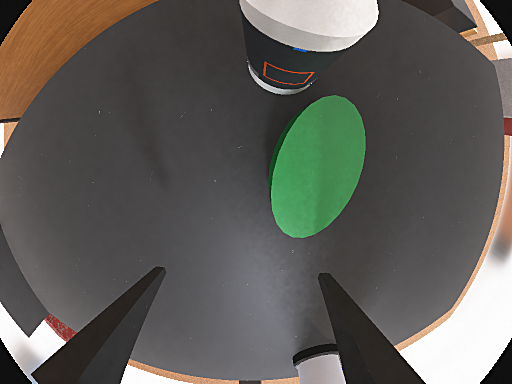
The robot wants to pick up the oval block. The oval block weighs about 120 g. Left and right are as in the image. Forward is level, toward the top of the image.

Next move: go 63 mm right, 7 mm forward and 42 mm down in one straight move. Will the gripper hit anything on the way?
No
